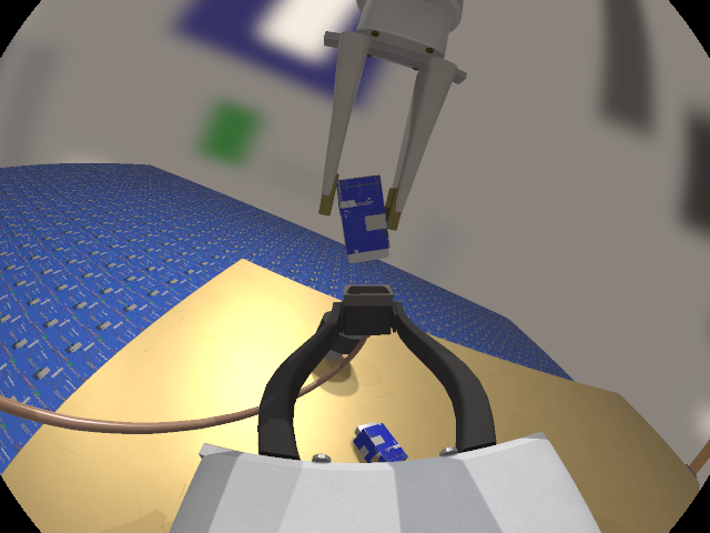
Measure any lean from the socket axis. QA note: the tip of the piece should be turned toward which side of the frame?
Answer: Left
